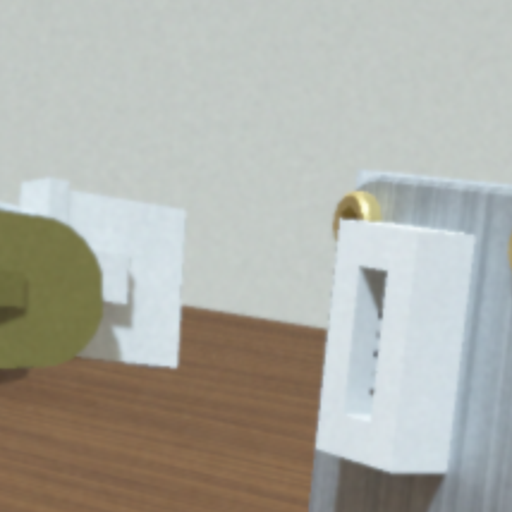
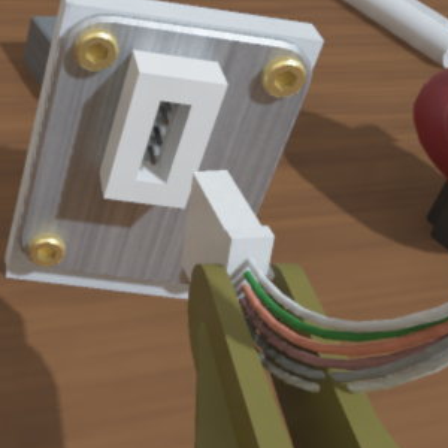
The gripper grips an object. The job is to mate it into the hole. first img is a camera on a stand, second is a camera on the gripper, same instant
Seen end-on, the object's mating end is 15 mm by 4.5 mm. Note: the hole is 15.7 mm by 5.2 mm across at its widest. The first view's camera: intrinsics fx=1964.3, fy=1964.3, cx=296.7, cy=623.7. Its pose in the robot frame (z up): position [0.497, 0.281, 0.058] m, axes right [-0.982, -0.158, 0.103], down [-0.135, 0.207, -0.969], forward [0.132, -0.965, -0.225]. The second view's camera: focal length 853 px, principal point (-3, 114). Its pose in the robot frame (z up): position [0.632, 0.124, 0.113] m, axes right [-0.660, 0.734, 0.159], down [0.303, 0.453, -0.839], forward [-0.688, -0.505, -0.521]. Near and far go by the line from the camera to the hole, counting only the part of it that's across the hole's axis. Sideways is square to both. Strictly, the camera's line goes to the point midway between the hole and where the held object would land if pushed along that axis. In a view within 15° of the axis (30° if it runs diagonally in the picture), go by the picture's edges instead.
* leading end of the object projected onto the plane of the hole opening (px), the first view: (371, 303)
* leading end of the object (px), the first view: (170, 290)
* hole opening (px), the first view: (364, 343)
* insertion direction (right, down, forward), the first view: [0.84, -0.04, 0.55]

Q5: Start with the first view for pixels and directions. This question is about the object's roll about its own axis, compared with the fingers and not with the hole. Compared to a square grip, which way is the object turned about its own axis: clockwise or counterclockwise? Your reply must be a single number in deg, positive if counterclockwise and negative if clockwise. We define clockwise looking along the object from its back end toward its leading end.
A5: 0.2

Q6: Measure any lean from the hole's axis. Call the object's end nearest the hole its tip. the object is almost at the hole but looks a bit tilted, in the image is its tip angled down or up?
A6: its tip is angled down.

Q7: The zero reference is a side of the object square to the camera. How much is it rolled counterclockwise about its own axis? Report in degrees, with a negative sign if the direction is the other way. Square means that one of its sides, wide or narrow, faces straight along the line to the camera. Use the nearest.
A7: 7.1
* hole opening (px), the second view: (163, 143)

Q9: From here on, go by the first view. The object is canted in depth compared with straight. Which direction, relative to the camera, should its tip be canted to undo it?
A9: Toward the camera

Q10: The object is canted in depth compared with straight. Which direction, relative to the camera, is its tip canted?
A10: Away from the camera
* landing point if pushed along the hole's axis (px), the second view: (171, 121)
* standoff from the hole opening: 24 mm
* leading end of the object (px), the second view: (202, 216)
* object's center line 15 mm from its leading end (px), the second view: (241, 290)
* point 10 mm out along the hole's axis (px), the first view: (284, 339)

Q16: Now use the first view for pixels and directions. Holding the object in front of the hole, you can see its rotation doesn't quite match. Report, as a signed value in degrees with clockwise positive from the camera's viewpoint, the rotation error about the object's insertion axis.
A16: -9.1 degrees

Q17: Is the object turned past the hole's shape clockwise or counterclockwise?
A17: counterclockwise

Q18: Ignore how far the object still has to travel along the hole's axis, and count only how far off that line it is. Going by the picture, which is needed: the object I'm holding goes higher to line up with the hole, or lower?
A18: lower

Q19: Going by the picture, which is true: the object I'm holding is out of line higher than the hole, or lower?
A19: higher
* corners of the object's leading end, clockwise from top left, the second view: (192, 170), (225, 168), (212, 259), (180, 261)
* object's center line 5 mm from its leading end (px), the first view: (127, 284)
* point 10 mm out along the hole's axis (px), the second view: (174, 180)

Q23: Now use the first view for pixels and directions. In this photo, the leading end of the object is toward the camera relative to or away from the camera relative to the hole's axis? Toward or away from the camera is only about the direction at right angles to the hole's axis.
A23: toward
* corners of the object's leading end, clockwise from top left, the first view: (160, 214), (187, 210), (179, 367), (152, 368)

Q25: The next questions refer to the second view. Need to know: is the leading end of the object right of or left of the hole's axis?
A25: right

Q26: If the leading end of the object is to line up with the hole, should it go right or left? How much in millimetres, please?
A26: left, 2 mm
